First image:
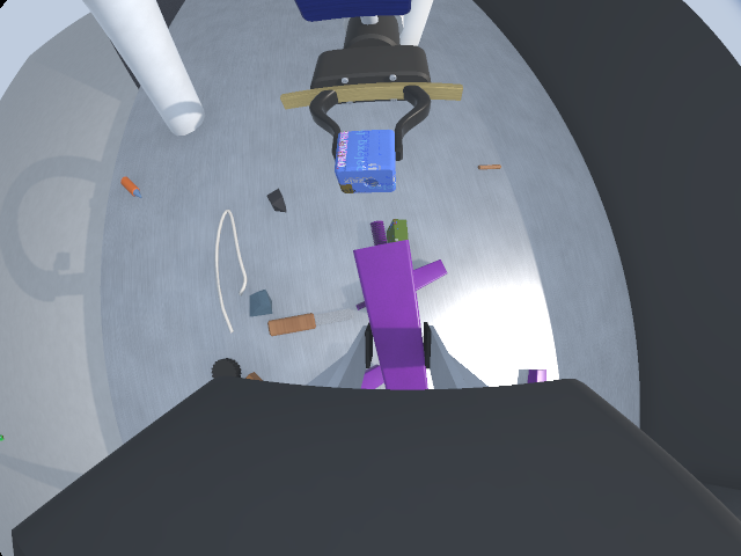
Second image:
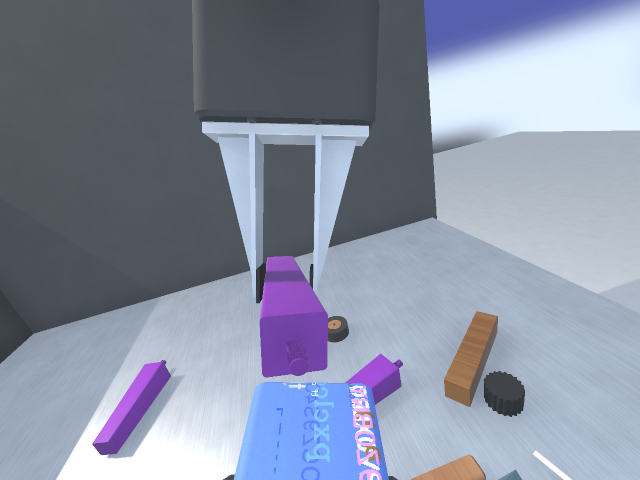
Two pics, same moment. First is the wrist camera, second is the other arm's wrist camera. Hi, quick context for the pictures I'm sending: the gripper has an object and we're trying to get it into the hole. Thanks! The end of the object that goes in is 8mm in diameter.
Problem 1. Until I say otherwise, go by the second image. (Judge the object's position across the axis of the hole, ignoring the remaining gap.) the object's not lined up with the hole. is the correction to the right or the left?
to the right
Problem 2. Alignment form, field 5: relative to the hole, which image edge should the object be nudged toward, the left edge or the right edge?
Right edge
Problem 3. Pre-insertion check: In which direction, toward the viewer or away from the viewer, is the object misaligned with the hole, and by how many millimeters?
Away from the viewer, 7 mm
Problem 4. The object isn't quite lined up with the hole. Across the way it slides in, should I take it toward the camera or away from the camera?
toward
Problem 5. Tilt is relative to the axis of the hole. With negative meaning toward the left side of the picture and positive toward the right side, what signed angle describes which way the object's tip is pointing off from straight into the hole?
+10°
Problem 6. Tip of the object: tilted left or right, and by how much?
Right by 10°
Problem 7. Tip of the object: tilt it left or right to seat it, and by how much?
Left by 10°
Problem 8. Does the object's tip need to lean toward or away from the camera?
It needs to lean away from the camera.
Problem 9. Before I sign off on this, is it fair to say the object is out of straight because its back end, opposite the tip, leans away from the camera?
Yes
